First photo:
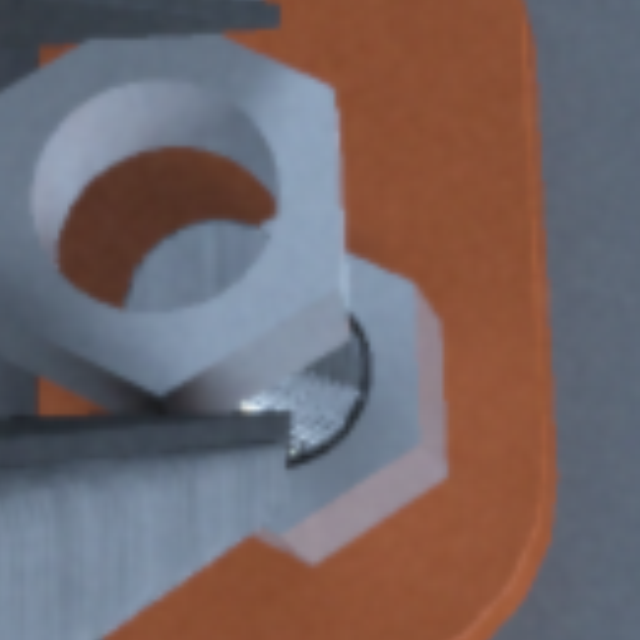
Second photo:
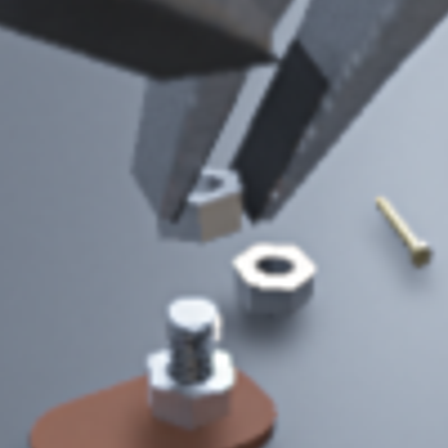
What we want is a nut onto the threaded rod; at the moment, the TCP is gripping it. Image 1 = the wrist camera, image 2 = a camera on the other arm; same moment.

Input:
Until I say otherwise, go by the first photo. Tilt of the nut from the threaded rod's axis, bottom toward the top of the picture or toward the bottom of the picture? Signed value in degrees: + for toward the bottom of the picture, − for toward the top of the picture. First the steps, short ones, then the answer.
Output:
Bottom at x=172, y=256
10 mm back along its center line: x=152, y=184
If it were straight, that would be at x=113, y=191
The difference has a component of 5.2 px toward the top of the picture
At about 21.63 px/mm, that's 5.2 / 21.63 = 0.2 mm
Its top leans asin(0.2 / 10) = 1° that way, so its bottom points toward the bottom of the picture
Final answer: +1

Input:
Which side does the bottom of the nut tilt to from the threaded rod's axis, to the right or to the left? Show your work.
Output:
Bottom at x=172, y=256
10 mm back along its center line: x=152, y=184
If it were straight, that would be at x=113, y=191
The difference has a component of 37.9 px to the right
At about 22.18 px/mm, that's 37.9 / 22.18 = 1.7 mm
Its top leans asin(1.7 / 10) = 10° that way, so its bottom points to the left
Final answer: Left

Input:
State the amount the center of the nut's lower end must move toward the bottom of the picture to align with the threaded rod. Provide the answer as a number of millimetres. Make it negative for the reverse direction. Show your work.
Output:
Bottom at x=172, y=256, threaded rod at x=212, y=305
Gap along the axis ≈ 17.5 mm
Pushed straight on, it lands at x=260, y=353
Its miss has a component of 50.4 px toward the bottom of the picture
Scale that way ≈ 18.54 px/mm
Offset = 50.4 / 18.54 = 2.7 mm
Final answer: -2.7

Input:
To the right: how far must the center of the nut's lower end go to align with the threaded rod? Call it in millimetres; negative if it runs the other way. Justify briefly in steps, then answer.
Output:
Bottom at x=172, y=256, threaded rod at x=212, y=305
Gap along the axis ≈ 17.5 mm
Pushed straight on, it lands at x=260, y=353
Its miss has a component of 48.0 px to the right
Scale that way ≈ 18.89 px/mm
Offset = 48.0 / 18.89 = 2.5 mm
Final answer: -2.5
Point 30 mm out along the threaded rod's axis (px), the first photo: x=41, y=118
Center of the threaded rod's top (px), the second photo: x=192, y=311
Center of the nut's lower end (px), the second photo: x=199, y=226
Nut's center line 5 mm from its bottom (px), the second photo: x=197, y=201
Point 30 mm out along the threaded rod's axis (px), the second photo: x=195, y=177
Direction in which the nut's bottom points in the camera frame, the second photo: [0.06, 0.87, 0.50]
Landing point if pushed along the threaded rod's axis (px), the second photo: x=197, y=302
